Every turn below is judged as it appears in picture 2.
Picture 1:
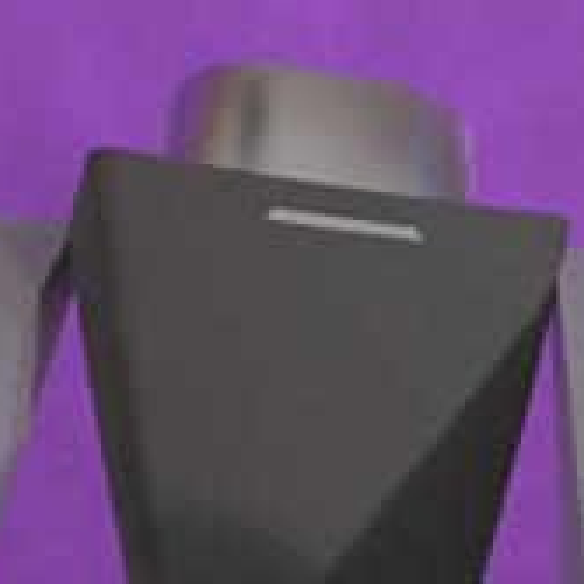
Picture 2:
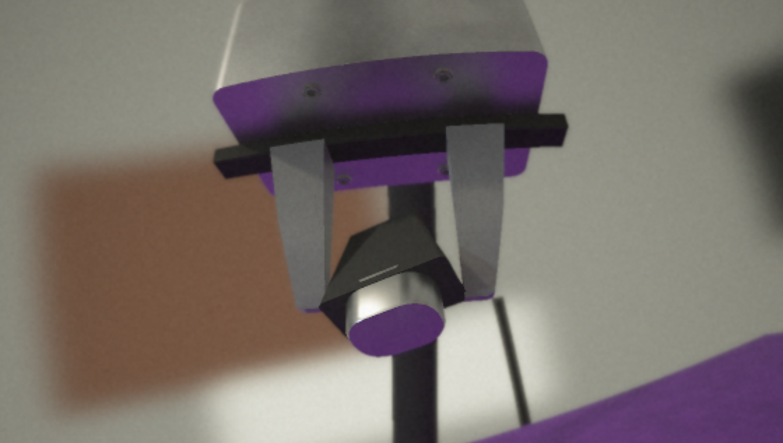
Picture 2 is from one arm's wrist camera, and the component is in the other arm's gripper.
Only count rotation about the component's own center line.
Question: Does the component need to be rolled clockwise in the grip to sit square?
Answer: yes
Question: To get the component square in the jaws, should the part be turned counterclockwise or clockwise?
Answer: clockwise
